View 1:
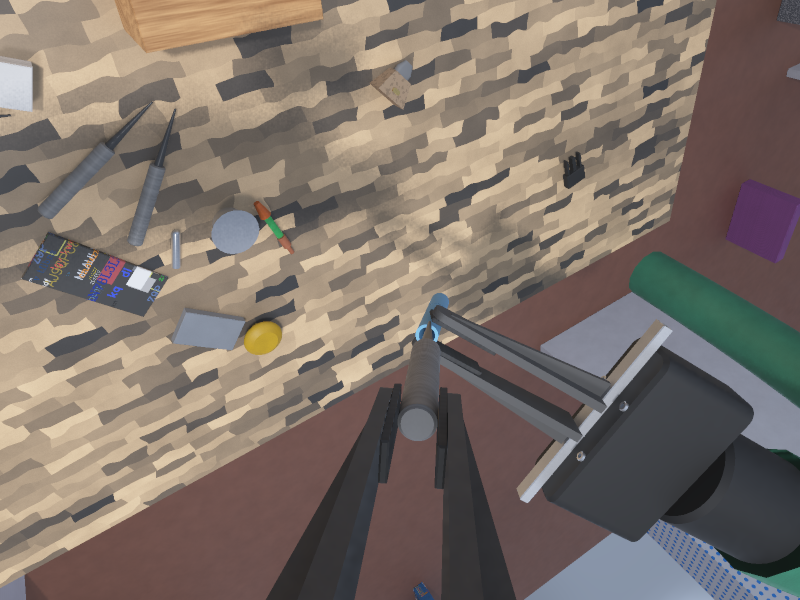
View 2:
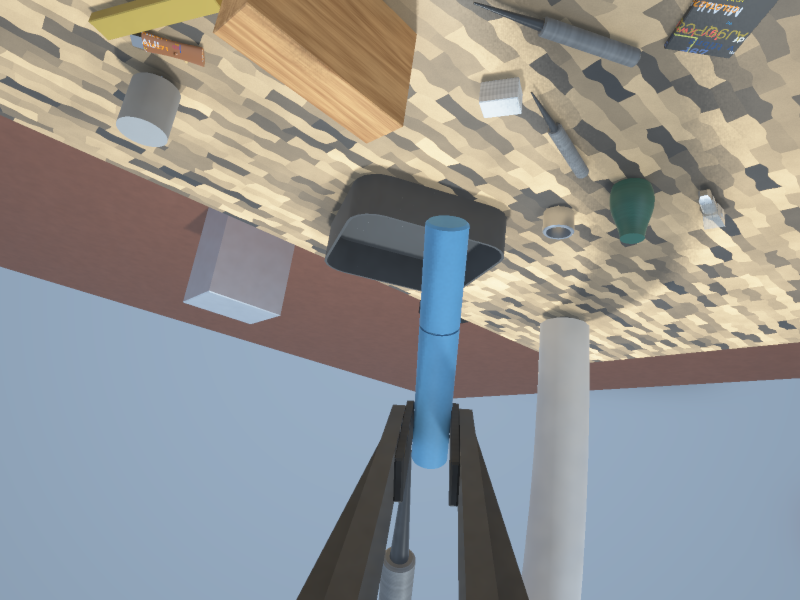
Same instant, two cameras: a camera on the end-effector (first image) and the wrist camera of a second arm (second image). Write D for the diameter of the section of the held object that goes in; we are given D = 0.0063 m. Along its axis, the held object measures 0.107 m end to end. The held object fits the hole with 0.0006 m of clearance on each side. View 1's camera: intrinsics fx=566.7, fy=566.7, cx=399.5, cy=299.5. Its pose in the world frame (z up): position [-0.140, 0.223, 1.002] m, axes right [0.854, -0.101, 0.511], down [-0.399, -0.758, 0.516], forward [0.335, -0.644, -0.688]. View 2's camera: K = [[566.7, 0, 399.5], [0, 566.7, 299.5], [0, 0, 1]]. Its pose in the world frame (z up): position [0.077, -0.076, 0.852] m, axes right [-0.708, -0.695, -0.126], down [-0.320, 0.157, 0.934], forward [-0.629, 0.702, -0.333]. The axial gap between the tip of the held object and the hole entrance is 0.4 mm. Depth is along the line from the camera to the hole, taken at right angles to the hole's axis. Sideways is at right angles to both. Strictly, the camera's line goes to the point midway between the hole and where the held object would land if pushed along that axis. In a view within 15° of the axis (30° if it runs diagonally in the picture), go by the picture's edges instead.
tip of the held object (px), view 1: (429, 322)
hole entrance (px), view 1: (426, 335)
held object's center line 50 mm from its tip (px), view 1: (425, 357)
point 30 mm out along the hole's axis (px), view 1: (419, 355)
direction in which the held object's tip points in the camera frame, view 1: [0.08, -0.22, 0.97]
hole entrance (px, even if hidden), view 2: (429, 456)
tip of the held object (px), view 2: (409, 450)
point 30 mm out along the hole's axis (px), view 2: (423, 529)
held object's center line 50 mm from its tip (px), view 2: (397, 573)
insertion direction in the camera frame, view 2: [0.04, -0.90, -0.44]
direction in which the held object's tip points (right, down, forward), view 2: [0.07, -0.92, -0.39]
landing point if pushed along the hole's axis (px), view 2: (409, 449)
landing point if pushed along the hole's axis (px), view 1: (429, 322)

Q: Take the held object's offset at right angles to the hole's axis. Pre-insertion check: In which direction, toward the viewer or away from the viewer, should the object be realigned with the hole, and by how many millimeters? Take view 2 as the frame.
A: Toward the viewer, 2.5 mm

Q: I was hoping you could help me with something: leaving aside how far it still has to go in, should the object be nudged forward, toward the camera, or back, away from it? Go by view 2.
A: forward

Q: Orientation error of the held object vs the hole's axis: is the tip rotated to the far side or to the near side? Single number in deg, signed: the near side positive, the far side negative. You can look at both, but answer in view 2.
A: -4

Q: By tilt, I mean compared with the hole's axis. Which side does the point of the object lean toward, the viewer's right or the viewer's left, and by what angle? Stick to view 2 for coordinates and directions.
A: The viewer's right, 2°

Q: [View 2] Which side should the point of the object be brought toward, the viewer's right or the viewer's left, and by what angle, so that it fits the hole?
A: The viewer's left, 2°
